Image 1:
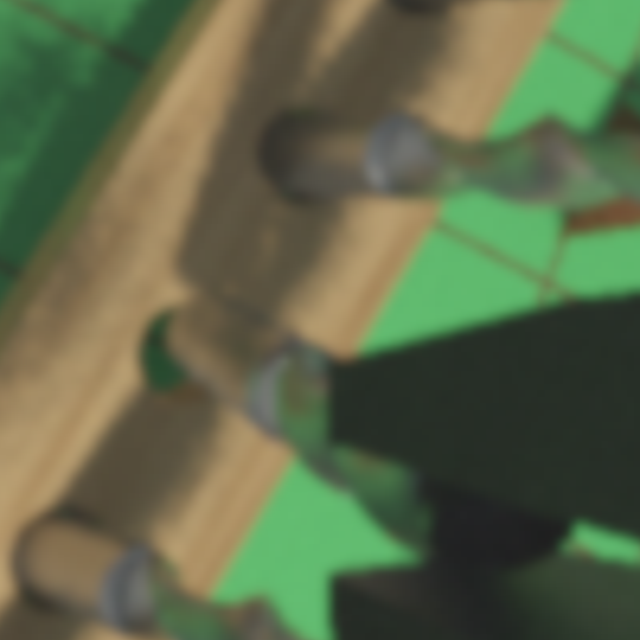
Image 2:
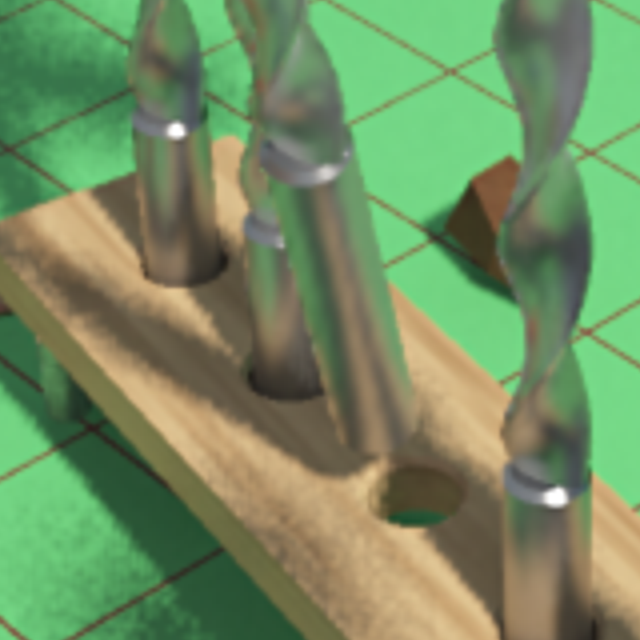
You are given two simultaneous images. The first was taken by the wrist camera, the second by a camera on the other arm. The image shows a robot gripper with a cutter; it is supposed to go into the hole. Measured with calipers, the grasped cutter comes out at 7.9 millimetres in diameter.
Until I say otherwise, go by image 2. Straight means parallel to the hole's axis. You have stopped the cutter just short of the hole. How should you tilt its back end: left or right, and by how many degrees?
Right, 6.4°

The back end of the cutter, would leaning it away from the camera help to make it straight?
Yes

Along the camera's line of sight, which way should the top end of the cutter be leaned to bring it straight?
Away from the camera

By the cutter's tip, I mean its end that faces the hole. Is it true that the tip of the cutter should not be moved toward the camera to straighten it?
No

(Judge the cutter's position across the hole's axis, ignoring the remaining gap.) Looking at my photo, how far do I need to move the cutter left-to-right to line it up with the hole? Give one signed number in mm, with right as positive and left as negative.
+3.1 mm

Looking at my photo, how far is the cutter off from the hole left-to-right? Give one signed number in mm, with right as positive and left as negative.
-3.1 mm

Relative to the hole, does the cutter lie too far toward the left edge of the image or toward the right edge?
It lies too far toward the left edge.
